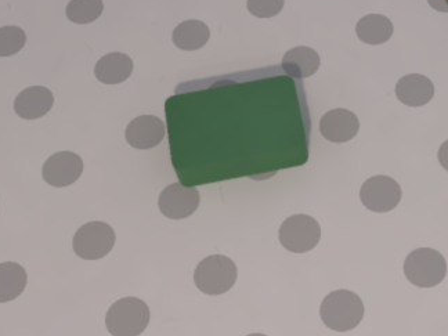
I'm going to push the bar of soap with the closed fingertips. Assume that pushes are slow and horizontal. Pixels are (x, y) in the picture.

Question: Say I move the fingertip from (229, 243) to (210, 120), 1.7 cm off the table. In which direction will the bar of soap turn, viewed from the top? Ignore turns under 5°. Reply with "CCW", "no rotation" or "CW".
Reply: CW
